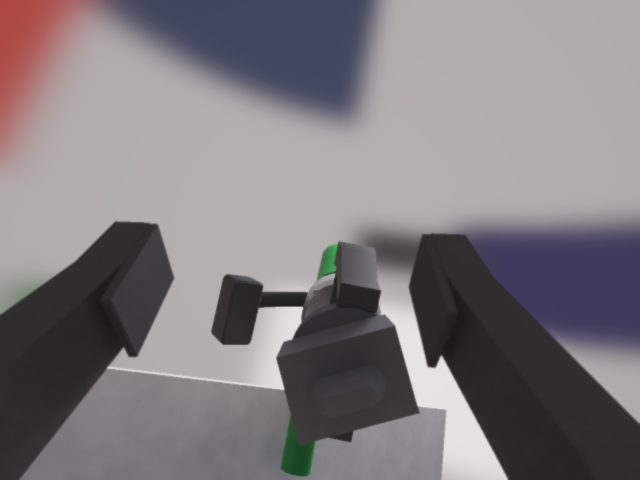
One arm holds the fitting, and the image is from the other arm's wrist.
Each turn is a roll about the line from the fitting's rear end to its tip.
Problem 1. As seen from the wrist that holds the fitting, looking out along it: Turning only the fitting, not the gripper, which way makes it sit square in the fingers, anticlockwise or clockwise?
Anticlockwise
